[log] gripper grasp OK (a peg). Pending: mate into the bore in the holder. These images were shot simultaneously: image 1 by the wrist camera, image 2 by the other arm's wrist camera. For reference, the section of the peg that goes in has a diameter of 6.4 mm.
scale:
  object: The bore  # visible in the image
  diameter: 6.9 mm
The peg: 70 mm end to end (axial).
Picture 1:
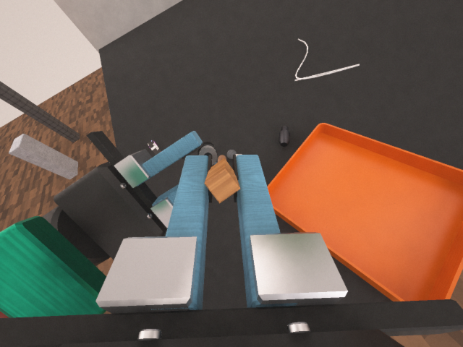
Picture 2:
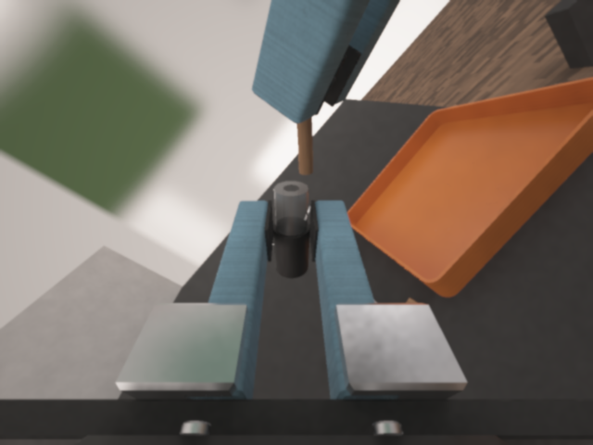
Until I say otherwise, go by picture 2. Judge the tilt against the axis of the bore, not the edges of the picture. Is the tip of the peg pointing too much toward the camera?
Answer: No

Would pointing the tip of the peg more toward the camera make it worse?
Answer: No

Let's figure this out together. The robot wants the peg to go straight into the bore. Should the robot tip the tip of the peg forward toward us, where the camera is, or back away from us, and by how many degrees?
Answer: Forward toward us, 4 degrees.

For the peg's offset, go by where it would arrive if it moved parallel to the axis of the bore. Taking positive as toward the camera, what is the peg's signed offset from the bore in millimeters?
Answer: -8.6 mm

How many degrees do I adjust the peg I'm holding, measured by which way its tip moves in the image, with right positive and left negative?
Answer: -4°

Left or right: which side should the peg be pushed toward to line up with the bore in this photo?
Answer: left

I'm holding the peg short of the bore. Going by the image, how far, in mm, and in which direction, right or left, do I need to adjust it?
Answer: 6.5 mm, left
